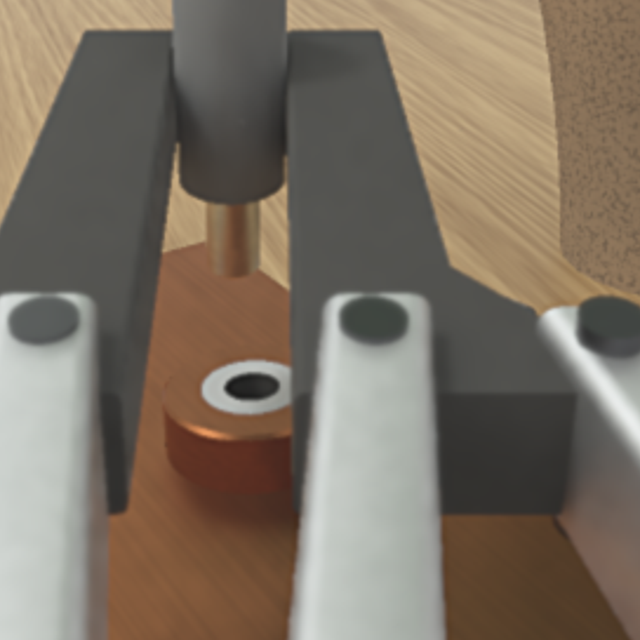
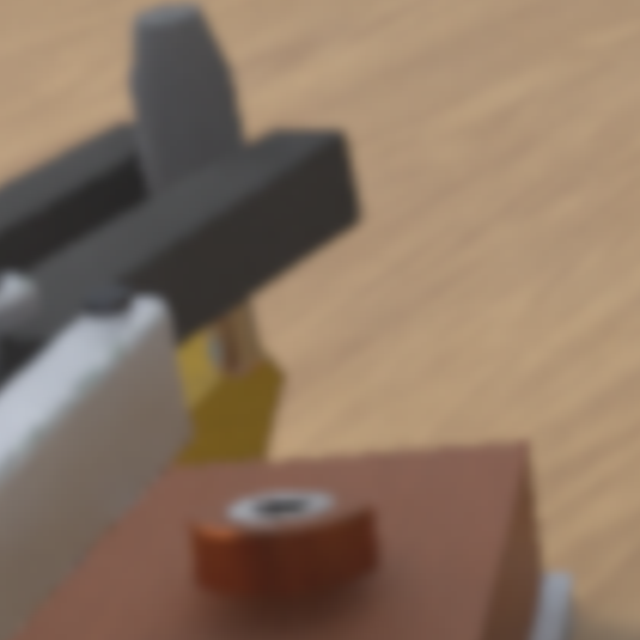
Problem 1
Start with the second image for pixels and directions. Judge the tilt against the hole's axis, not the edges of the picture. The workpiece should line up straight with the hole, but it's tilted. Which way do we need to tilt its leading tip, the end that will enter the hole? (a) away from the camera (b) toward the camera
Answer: b

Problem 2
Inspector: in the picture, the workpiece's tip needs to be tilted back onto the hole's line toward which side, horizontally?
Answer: Left

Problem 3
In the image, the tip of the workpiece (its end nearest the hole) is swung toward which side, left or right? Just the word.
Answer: right

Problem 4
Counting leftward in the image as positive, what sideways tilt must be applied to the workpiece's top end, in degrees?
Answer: -4.2°

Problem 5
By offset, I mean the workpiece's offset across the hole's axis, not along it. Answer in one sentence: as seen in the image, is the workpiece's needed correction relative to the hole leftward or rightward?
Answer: Its needed correction is rightward.

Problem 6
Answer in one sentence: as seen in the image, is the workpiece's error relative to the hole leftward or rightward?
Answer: Its error is leftward.

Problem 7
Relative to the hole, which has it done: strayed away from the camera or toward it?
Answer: toward

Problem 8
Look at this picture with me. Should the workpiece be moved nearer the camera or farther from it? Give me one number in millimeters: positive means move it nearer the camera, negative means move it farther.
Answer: -1.2 mm
